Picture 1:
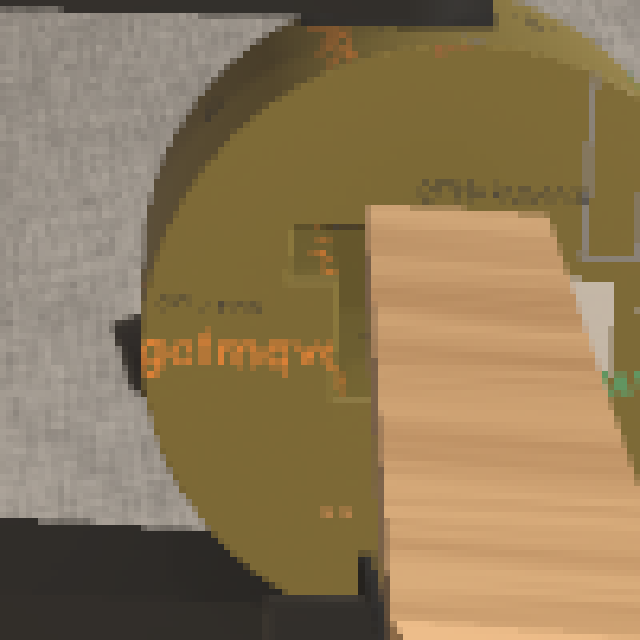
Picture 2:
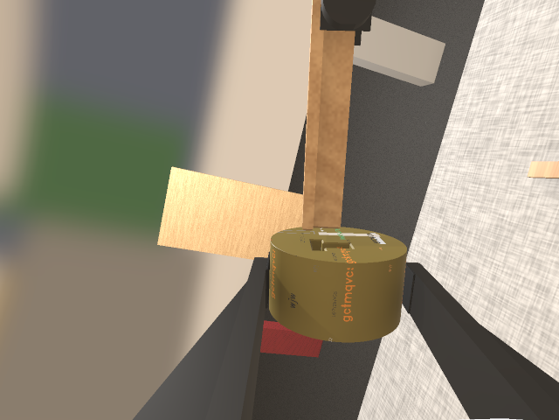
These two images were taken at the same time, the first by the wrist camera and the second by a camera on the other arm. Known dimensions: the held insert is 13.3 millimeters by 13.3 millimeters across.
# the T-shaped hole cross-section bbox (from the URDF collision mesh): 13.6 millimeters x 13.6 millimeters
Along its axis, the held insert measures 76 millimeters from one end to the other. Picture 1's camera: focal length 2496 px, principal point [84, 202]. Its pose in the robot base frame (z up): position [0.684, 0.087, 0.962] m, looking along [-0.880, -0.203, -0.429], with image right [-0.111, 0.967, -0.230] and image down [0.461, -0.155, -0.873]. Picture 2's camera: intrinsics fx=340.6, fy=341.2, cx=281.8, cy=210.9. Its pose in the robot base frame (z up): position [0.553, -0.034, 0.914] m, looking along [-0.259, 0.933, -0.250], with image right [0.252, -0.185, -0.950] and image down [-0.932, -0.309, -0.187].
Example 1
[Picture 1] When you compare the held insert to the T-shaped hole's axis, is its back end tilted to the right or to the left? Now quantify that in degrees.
left, 4 deg
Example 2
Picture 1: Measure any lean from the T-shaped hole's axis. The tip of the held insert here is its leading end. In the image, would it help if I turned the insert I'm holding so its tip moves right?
No
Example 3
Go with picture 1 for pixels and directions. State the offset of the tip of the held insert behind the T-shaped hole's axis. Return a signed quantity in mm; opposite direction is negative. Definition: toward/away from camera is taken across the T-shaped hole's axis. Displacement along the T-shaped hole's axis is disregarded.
-1.8
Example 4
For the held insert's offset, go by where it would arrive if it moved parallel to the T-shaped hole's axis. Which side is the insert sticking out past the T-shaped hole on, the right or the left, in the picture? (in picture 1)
right
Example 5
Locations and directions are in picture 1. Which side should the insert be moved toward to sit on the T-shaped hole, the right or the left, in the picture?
left
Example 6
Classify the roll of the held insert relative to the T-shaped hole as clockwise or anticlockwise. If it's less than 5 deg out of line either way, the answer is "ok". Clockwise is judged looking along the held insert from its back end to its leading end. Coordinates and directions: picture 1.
ok
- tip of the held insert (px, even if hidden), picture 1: [449, 292]
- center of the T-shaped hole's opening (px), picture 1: [379, 315]
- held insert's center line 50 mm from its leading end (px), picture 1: [492, 551]
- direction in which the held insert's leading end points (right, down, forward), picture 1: [0.09, -0.25, 0.96]
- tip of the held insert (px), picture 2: [320, 226]
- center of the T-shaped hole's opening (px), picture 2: [331, 245]
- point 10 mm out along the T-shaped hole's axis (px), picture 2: [333, 216]
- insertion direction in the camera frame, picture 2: [-0.03, 0.98, 0.18]
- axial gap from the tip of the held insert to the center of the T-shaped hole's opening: 5.5 mm
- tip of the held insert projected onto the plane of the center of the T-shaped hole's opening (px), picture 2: [319, 241]
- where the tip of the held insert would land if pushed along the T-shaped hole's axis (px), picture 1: [441, 271]
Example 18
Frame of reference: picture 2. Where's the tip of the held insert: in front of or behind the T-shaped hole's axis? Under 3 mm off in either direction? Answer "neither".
behind
